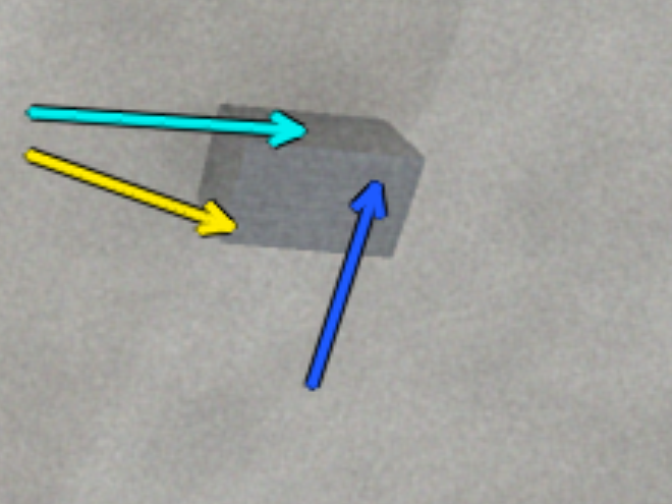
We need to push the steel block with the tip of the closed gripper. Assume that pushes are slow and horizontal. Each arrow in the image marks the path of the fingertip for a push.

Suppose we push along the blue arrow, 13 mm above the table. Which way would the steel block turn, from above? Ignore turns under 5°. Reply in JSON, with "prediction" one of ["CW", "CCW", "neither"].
{"prediction": "CCW"}
